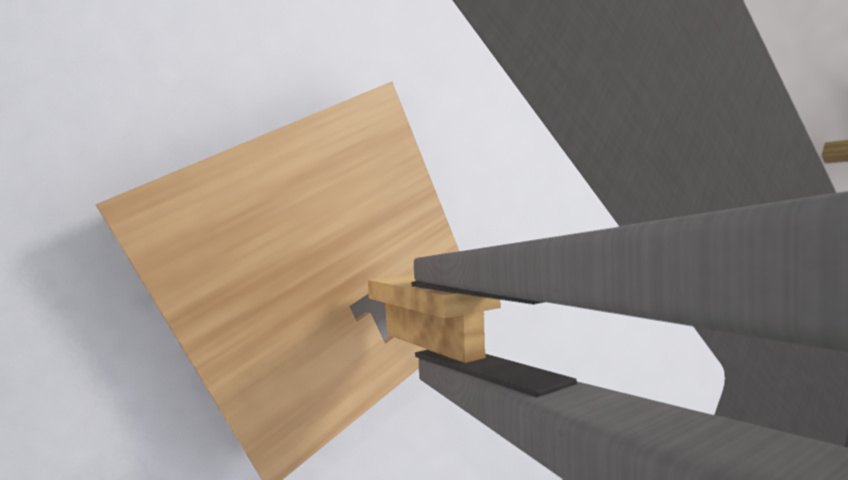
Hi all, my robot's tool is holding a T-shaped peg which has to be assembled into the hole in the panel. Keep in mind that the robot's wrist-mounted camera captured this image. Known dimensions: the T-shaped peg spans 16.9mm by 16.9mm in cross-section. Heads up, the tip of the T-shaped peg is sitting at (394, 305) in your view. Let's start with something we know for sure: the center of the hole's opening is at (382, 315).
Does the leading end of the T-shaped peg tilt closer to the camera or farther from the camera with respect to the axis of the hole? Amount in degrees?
farther, 3°
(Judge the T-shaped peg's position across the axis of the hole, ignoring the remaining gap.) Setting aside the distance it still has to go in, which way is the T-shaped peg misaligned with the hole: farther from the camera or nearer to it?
Nearer
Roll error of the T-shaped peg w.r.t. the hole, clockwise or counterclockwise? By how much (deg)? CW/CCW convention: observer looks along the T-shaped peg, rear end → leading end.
clockwise, 24°
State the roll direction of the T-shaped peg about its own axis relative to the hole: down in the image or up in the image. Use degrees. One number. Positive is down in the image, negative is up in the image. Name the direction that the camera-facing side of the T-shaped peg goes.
-24
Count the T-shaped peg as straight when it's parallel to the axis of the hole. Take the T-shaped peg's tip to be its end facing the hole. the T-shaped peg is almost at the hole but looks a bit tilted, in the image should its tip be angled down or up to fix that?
its tip should be angled down.
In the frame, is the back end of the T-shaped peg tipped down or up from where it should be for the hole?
down
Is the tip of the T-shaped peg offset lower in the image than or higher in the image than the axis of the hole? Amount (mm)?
higher, 4 mm
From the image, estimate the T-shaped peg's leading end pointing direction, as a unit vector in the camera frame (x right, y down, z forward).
[-0.56, -0.05, 0.83]
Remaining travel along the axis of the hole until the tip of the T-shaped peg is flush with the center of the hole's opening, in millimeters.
9 mm
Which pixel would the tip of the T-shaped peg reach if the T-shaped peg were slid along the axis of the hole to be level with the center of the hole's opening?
(378, 302)
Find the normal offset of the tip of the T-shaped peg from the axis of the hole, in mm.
4 mm
